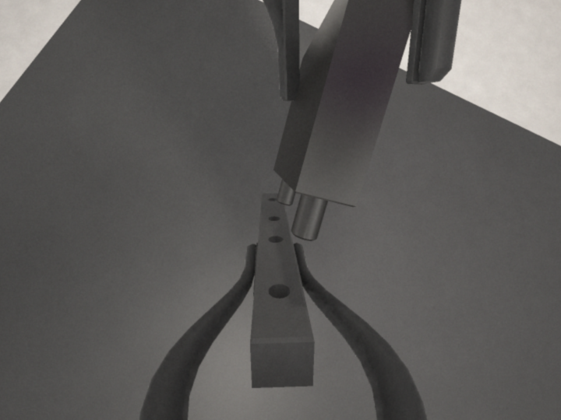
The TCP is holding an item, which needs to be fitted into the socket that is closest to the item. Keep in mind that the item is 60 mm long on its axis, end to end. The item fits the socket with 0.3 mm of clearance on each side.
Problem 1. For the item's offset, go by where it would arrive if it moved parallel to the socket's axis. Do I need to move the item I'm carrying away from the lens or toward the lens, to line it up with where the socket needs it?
I need to move it away from the lens.

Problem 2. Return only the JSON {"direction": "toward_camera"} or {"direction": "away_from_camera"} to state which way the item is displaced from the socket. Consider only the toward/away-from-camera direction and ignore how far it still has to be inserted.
{"direction": "toward_camera"}

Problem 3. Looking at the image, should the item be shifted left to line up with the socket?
Yes

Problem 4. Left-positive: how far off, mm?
-5.3 mm

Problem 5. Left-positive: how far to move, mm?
5.3 mm

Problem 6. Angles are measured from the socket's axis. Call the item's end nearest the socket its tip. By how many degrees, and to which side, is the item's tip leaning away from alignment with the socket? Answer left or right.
15 degrees, left

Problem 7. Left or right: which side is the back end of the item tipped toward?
Right

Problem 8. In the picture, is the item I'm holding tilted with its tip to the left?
Yes

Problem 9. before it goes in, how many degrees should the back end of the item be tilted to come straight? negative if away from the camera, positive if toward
+7°

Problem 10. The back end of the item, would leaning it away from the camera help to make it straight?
No

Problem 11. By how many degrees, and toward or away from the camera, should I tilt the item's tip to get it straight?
7 degrees, away from the camera.
